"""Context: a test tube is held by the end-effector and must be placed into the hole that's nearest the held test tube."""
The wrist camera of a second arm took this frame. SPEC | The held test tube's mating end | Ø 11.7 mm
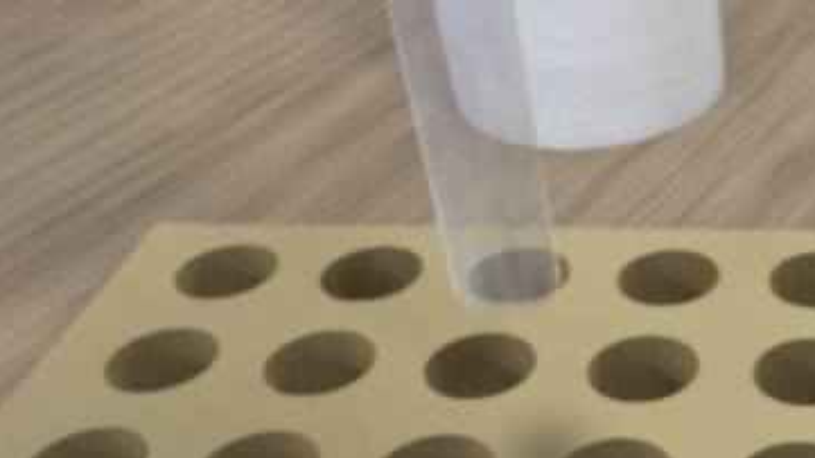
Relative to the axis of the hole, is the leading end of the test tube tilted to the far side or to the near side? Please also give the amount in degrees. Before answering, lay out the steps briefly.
If it were straight, the test tube would be seen about 59° from end-on
It's seen about 61° from end-on
Its rear end leans 61 - 59 = 2° to the far side, so its leading end points to the near side
Answer: Near side, 2°

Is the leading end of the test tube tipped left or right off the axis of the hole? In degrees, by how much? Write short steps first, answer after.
Leading end at [509, 291]
20 mm back along its center line: [474, 117]
If it were straight, that would be at [469, 122]
The difference has a component of 6.1 px right
At about 10.03 px/mm, that's 6.1 / 10.03 = 0.6 mm
Its rear end leans asin(0.6 / 20) = 2° that way, so its leading end points left
Answer: Left, 2°

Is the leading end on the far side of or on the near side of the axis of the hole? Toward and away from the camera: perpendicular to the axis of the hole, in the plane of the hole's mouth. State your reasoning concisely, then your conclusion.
Leading end at [509, 291], hole at [480, 365]
Gap along the axis ≈ 11.7 mm
Pushed straight in, it lands at [529, 375]
Its miss has a component of 20.3 px to the near side
Scale that way ≈ 4.84 px/mm
Offset = 20.3 / 4.84 = 4.2 mm
Answer: Near side

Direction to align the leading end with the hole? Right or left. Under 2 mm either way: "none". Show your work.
Leading end at [509, 291], hole at [480, 365]
Gap along the axis ≈ 11.7 mm
Pushed straight in, it lands at [529, 375]
Its miss has a component of 45.0 px right
Scale that way ≈ 8.52 px/mm
Offset = 45.0 / 8.52 = 5.3 mm
Answer: Left
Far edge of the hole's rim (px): [473, 334]
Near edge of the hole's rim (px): [487, 397]
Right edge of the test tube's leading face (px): [556, 283]
